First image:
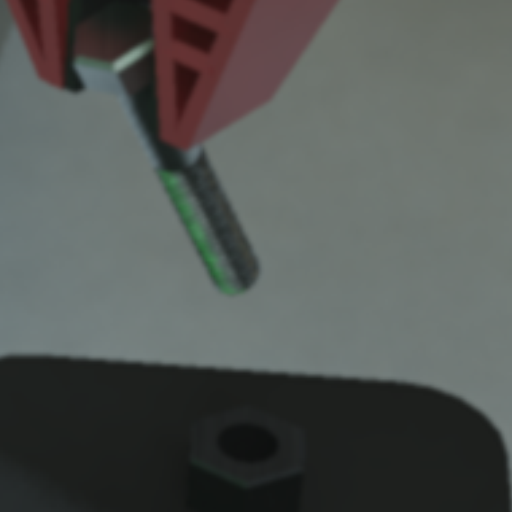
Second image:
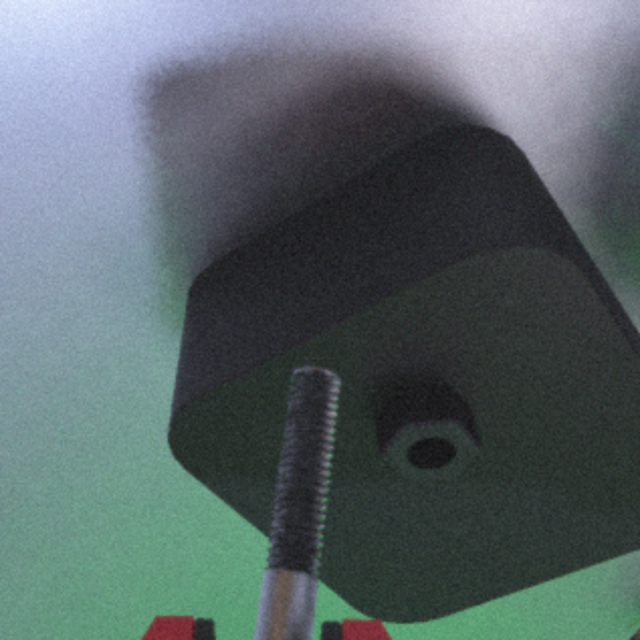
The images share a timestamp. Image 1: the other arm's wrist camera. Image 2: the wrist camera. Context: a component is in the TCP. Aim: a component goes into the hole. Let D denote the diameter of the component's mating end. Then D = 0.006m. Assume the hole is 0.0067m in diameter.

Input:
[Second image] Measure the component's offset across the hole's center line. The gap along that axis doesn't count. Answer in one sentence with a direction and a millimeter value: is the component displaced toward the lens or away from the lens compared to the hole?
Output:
It is displaced 21.4 mm toward the lens.

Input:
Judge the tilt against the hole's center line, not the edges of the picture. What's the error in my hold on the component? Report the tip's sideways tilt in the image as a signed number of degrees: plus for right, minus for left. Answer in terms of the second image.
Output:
12°

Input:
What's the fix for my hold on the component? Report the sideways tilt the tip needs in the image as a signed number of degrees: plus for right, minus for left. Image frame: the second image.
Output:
-12°

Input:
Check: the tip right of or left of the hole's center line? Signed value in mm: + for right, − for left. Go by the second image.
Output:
-13.0

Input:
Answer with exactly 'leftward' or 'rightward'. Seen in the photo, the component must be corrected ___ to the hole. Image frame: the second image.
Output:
rightward

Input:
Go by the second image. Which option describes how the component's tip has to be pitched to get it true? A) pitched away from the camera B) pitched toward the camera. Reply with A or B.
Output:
A

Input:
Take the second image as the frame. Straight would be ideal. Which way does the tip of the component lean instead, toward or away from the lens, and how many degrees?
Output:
Toward the lens, 23°

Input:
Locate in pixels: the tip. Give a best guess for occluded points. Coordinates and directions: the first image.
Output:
[237, 275]

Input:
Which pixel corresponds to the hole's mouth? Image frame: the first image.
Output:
[247, 442]

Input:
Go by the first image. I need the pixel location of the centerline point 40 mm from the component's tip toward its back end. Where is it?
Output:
[122, 46]

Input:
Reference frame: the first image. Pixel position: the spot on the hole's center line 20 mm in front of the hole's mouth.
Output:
[261, 296]

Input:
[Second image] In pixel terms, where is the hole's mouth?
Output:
[431, 453]

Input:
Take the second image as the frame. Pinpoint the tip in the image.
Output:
[316, 375]

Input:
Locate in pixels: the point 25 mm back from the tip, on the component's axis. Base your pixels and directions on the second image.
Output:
[287, 602]

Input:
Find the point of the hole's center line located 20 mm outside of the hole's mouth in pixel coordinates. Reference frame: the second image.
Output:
[458, 591]

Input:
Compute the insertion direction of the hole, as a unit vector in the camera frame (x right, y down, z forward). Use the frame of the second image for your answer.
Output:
[0.03, -0.58, 0.82]

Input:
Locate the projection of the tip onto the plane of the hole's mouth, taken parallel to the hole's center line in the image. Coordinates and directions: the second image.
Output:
[315, 351]

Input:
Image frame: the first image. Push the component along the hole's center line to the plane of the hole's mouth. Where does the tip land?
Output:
[235, 304]
